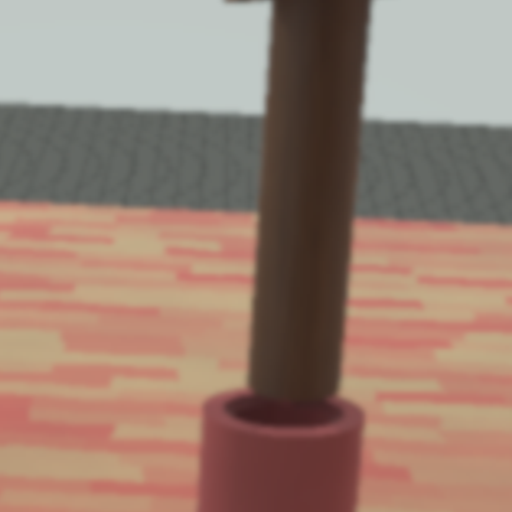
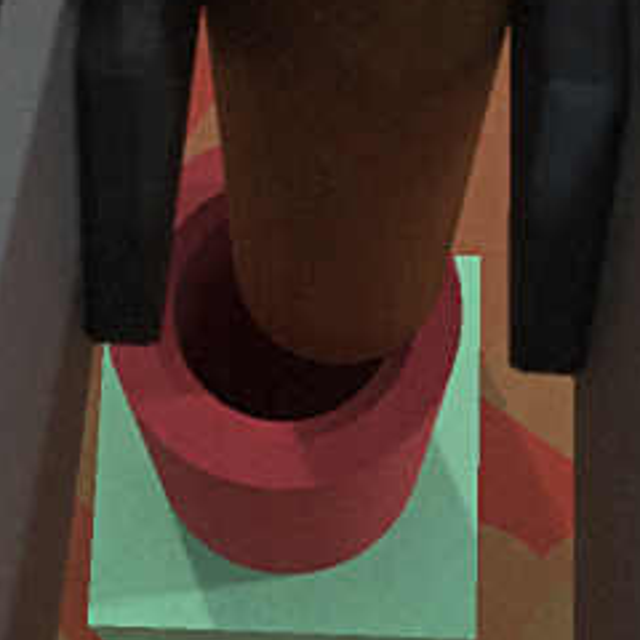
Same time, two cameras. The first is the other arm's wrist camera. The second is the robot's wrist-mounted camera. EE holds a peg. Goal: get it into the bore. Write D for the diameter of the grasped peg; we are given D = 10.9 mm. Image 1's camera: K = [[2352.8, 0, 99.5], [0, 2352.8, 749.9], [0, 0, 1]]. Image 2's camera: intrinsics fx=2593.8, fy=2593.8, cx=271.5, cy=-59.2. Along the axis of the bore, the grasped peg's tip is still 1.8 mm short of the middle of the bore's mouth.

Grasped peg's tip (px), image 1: x=293, y=386
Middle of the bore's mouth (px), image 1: x=283, y=410
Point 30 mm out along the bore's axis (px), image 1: x=302, y=144
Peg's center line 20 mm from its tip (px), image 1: x=306, y=213
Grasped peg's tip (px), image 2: x=340, y=258
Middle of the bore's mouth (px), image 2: x=283, y=306
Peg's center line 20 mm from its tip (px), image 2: x=346, y=164
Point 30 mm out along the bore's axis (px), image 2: x=278, y=166
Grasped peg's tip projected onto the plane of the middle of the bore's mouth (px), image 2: x=339, y=266
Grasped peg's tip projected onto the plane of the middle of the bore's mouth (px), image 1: x=292, y=401
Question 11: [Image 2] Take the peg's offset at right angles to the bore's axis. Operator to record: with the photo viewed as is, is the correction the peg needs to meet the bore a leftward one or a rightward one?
Leftward
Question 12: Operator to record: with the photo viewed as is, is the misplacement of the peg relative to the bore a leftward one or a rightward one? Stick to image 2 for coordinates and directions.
Rightward
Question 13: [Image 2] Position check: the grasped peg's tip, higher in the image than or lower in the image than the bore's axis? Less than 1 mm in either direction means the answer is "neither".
Higher
